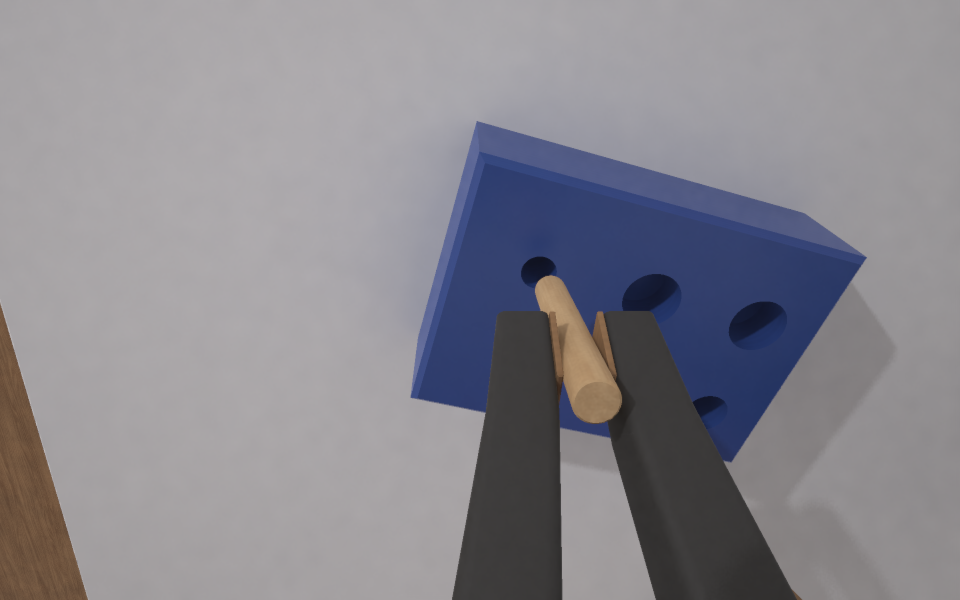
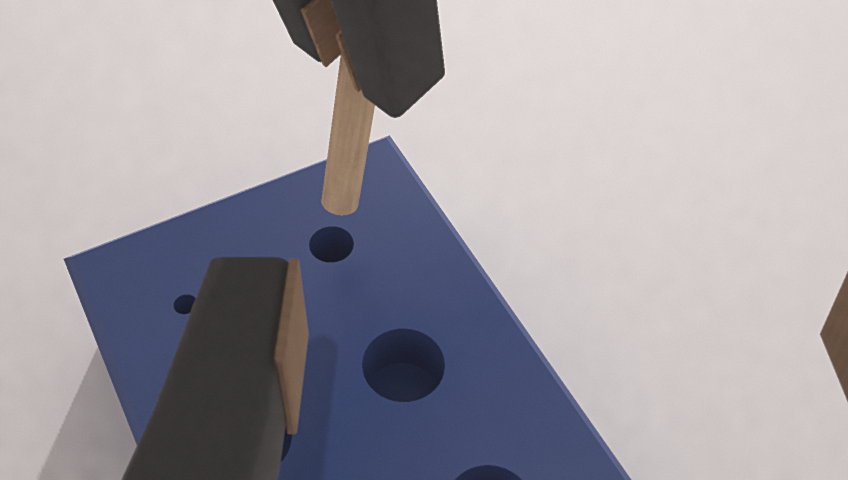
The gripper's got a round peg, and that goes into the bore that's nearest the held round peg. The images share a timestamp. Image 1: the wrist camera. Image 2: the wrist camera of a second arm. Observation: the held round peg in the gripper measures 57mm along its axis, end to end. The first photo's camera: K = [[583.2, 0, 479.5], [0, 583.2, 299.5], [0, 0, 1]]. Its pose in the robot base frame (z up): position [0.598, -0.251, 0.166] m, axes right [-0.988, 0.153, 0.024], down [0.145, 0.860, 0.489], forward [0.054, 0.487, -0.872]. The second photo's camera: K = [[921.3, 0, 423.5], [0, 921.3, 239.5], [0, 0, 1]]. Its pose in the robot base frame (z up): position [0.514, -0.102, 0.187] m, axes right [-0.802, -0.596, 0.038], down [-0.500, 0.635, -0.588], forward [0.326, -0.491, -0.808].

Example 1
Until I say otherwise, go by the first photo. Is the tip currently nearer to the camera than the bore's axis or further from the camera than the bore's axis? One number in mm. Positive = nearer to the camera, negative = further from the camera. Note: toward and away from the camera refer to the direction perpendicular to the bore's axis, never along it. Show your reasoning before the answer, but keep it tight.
The first photo: tip at (550, 290), bore at (538, 272)
The second photo: tip at (339, 203), bore at (331, 244)
Let g be the gap along the axis, d the offset away from the first photo's camera, and s the offset to the right in the first photo
s ≈ 1.6 mm
In the first photo it looks 4.5 mm out along the axis: 0.46 g + 0.89 d - 0.01 s = 4.5
In the second photo it looks 7.7 mm out along the axis: 0.59 g - 0.65 d - 0.48 s = 7.7
Solving: g = 12.7 mm, d = -1.5 mm
Final answer: 1.5

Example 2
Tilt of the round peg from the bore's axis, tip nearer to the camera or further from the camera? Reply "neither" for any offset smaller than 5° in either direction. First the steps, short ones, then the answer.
If it were straight, the round peg would be seen about 29° from end-on
It's seen about 17° from end-on
Its tail end leans 29 - 17 = 12° nearer to the camera, so its tip points further from the camera
Final answer: Further

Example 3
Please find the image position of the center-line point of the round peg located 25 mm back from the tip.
(565, 325)

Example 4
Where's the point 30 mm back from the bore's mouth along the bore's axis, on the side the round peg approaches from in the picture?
(554, 337)

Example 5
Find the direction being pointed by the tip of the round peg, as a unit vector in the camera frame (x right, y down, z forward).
[0.00, -0.29, 0.96]

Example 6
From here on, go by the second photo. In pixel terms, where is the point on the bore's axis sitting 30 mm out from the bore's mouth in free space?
(324, 145)

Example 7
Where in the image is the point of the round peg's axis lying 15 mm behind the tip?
(348, 143)

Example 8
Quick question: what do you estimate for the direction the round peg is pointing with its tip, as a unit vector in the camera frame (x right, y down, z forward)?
[-0.17, 0.71, 0.69]

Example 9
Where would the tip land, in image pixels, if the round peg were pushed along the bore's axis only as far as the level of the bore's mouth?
(341, 242)

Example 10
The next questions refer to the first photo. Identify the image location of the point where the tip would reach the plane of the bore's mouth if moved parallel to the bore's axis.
(543, 266)
